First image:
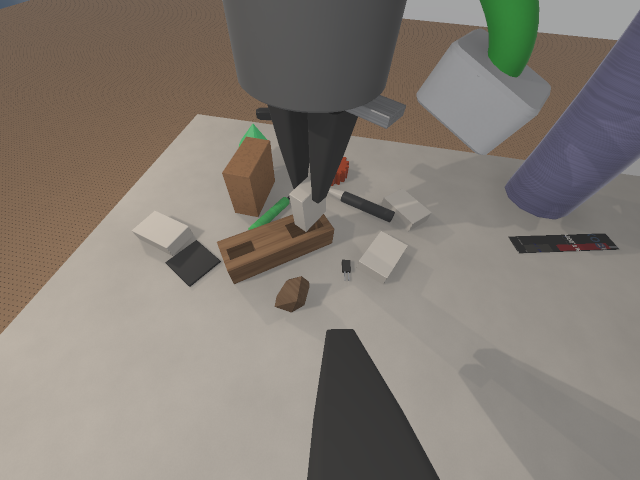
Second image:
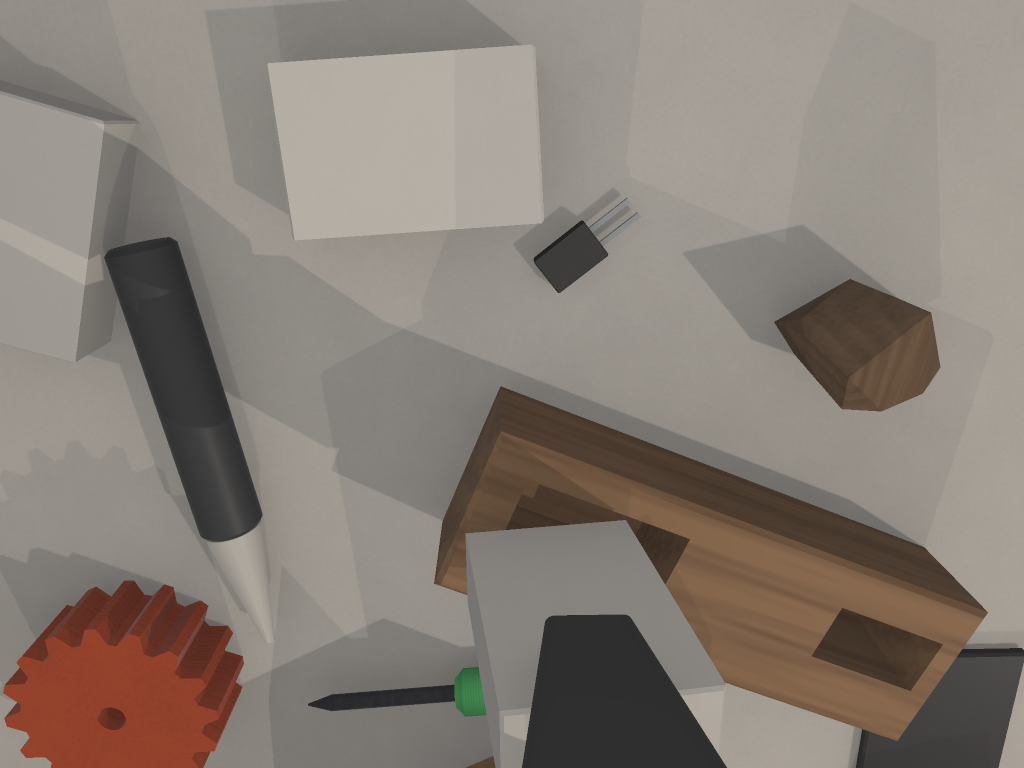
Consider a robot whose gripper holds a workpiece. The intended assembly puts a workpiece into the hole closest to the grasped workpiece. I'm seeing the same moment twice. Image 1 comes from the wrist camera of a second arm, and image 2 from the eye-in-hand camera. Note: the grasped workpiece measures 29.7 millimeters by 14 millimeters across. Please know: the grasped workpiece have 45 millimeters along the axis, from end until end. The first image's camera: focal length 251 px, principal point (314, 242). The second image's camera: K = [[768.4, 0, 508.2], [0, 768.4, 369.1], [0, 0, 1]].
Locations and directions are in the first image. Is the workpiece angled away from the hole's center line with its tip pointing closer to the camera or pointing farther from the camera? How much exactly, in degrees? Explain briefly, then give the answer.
If it were straight, the workpiece would be seen about 41° from end-on
It's seen about 34° from end-on
Its back end leans 41 - 34 = 7° closer to the camera, so its tip points farther from the camera
=> farther, 7 degrees
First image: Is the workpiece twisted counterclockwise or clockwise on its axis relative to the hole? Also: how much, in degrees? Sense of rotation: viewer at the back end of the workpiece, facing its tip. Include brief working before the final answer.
Across its tip, its midline runs from (305, 214) to (315, 221)
Matched to the hole, that would run from (307, 213) to (313, 223)
So it's rolled about 23° counterclockwise
=> counterclockwise, 23 degrees
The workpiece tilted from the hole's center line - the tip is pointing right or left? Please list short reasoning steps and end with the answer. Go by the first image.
Tip at (310, 218)
30 mm back along its center line: (308, 198)
If it were straight, that would be at (311, 195)
The difference has a component of 2.5 px left
At about 1.15 px/mm, that's 2.5 / 1.15 = 2.2 mm
Its back end leans asin(2.2 / 30) = 4° that way, so its tip points right
=> right
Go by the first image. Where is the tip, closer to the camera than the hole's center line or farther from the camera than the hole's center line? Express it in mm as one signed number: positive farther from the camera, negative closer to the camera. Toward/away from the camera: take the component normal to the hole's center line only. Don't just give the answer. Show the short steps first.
The first image: tip at (310, 218), hole at (304, 225)
The second image: tip at (546, 559), hole at (591, 548)
Let g be the gap along the axis, d the offset away from the first image's camera, and s the offset to the right in the first image
s ≈ 5.8 mm
In the first image it looks 7.5 mm out along the axis: 0.63 g + 0.78 d - 0.01 s = 7.5
In the second image it looks -8.5 mm across the axis (right is positive): -0.88 d - 0.47 s = -8.5
Solving: g = 3.9 mm, d = 6.6 mm
=> 6.6
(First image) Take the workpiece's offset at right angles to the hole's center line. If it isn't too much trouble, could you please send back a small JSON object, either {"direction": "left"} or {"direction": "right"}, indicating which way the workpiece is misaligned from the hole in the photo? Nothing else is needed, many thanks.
{"direction": "right"}
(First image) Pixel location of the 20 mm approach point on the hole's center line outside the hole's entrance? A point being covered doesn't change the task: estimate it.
(304, 211)
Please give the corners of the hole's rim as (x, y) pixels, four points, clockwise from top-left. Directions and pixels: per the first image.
(284, 225), (315, 213), (323, 226), (292, 238)
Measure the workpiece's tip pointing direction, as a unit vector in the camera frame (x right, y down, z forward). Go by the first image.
[0.04, 0.48, 0.88]
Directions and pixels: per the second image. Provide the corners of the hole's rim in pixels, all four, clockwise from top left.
(528, 480), (690, 539), (650, 612), (492, 557)
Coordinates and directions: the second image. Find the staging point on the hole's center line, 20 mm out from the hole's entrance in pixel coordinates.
(605, 613)
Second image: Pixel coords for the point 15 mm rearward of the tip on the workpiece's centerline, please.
(563, 606)
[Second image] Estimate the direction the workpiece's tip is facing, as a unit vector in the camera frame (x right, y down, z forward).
[-0.15, -0.30, 0.94]
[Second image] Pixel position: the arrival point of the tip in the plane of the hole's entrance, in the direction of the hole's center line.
(544, 548)
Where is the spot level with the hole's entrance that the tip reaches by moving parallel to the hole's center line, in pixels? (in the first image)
(310, 220)
